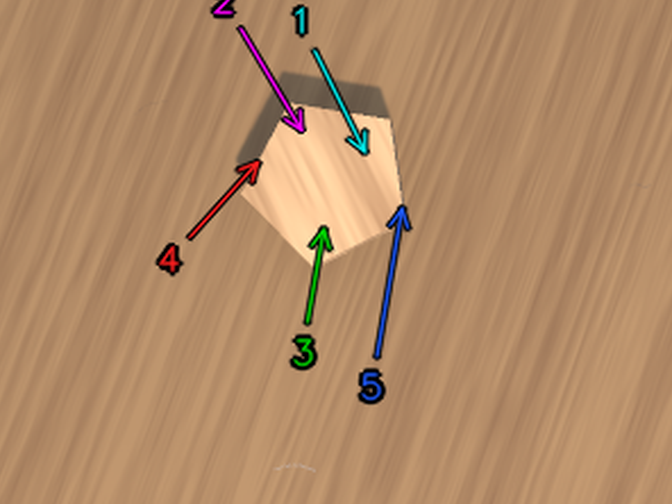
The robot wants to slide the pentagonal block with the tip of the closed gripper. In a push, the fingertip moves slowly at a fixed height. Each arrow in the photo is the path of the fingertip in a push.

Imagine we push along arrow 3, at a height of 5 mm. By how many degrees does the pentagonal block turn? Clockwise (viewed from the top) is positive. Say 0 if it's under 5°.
0
